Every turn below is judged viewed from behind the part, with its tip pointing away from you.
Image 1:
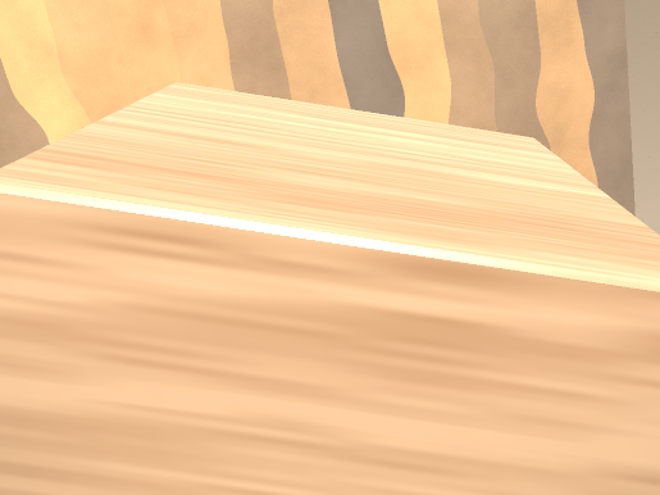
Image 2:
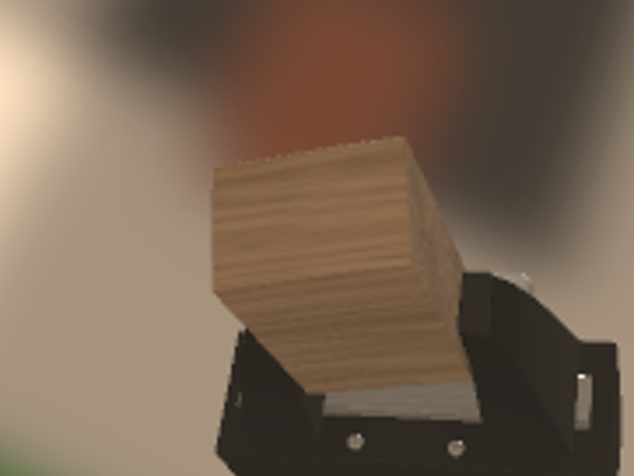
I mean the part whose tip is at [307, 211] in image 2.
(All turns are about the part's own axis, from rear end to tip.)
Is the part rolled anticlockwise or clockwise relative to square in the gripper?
clockwise
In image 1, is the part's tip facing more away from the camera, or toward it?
away
